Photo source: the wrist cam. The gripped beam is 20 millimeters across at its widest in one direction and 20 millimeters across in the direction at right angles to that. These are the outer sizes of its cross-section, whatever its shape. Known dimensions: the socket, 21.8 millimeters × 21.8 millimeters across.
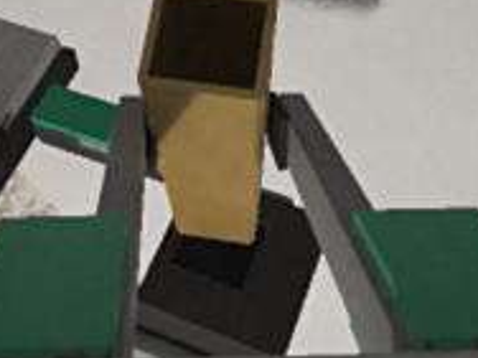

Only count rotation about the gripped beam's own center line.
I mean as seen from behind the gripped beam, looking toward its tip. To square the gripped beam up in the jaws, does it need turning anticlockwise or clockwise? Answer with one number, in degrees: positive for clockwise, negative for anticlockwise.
-11
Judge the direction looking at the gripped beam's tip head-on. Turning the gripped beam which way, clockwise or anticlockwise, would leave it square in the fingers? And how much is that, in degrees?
clockwise, 11°
